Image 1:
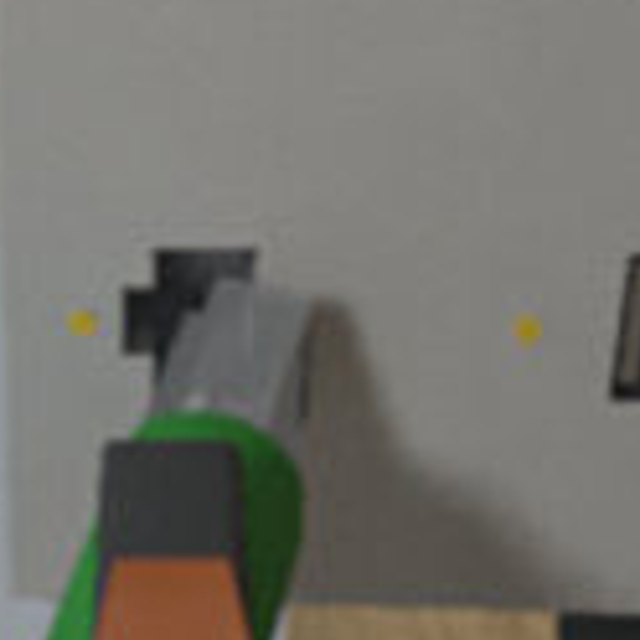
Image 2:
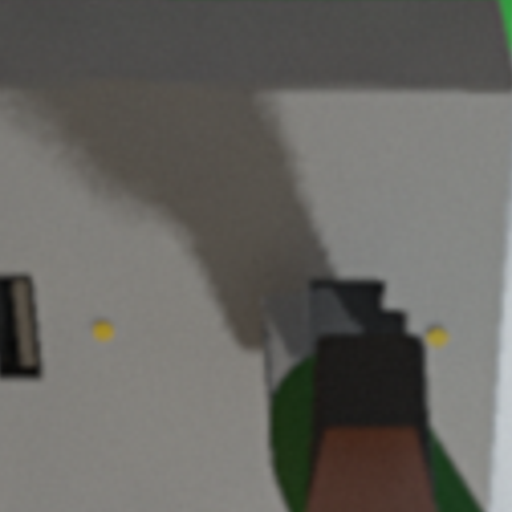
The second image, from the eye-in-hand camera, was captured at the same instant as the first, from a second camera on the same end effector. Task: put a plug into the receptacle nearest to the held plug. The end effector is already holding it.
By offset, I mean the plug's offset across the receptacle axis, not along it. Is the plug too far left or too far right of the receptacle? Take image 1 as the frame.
right

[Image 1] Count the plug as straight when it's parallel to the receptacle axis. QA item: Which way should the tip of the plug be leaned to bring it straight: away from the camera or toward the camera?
The tip should be leaned 8° away from the camera.

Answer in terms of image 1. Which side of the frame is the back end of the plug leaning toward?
Left

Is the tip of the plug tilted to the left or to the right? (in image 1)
The tip is tilted to the right.

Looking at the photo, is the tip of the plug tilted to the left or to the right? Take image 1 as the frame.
To the right.
